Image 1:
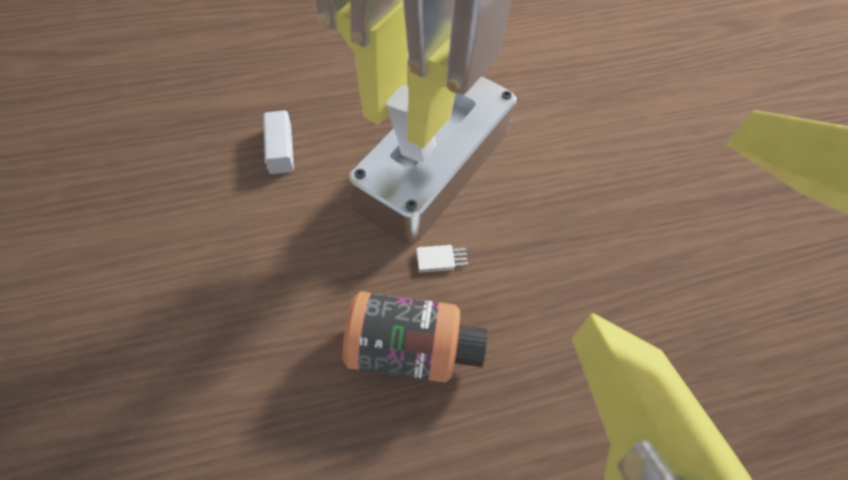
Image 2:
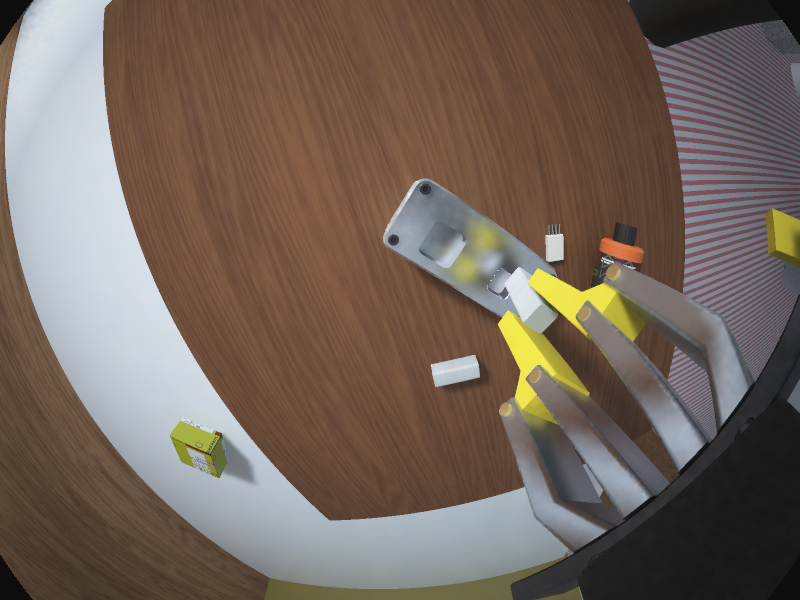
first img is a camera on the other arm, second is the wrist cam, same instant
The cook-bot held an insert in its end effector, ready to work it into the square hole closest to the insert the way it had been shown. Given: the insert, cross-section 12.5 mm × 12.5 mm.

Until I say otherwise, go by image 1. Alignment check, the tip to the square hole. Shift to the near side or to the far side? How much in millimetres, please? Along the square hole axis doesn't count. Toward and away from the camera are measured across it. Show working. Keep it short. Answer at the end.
Image 1: tip at (418, 149), square hole at (407, 154)
Image 2: tip at (519, 281), square hole at (502, 284)
Let g be the gap along the axis, d the offset away from image 1's camera, and s the offset to the right in image 1
s ≈ 5.0 mm
In image 1 it looks 2.2 mm out along the axis: 0.63 g + 0.78 d - 0.01 s = 2.2
In image 2 it looks 4.8 mm out along the axis: 0.45 g - 0.63 d - 0.63 s = 4.8
Solving: g = 10.2 mm, d = -5.3 mm
Answer: 5.3 mm to the far side

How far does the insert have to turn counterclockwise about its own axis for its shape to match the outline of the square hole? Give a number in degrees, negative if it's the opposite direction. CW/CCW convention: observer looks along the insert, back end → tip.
-1

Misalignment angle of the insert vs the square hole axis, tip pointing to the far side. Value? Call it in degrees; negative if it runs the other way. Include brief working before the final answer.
If it were straight, the insert would be seen about 40° from end-on
It's seen about 43° from end-on
Its back end leans 43 - 40 = 3° to the far side, so its tip points to the near side
Answer: -3
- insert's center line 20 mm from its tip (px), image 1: (410, 117)
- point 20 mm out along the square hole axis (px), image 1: (408, 125)
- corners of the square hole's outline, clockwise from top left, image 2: (500, 267), (519, 280), (504, 300), (485, 288)
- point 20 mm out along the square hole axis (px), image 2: (515, 298)
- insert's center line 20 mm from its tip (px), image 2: (532, 304)
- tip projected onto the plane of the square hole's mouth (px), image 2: (512, 275)
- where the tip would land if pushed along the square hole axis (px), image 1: (418, 163)
